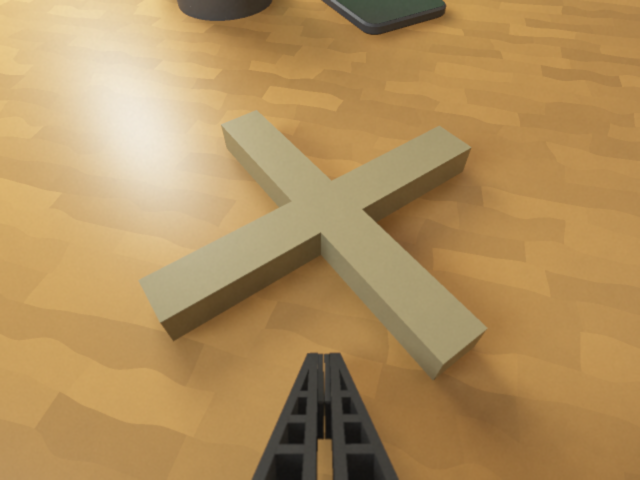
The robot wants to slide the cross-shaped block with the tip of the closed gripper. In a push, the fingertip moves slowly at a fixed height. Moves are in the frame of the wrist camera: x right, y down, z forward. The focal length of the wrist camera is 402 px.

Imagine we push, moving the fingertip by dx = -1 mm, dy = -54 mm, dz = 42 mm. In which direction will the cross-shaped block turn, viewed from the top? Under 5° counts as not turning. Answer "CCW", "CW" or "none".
none
